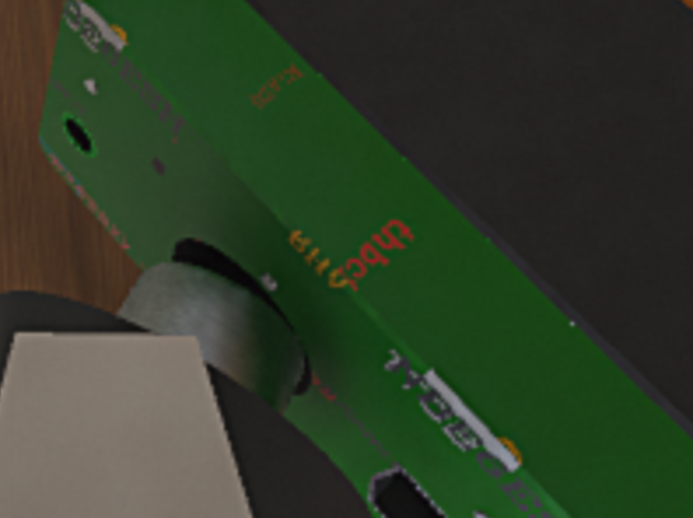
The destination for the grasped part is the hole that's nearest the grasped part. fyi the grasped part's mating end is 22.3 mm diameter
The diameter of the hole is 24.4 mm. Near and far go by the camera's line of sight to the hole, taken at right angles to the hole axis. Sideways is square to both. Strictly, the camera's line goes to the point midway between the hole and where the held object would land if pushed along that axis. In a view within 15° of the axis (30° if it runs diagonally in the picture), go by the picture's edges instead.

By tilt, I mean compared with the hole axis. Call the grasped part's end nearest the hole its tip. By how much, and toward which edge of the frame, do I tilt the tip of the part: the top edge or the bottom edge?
18° toward the bottom edge
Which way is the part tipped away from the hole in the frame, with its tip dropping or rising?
rising
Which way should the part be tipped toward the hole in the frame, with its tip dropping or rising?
dropping
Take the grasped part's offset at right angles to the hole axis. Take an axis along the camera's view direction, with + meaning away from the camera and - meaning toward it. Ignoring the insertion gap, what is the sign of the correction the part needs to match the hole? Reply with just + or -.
+
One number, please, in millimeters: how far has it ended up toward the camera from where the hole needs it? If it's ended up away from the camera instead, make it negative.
+6 mm
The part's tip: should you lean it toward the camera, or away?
toward
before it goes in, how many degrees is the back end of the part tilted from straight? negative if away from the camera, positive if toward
+3°
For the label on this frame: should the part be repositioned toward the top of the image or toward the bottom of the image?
Bottom
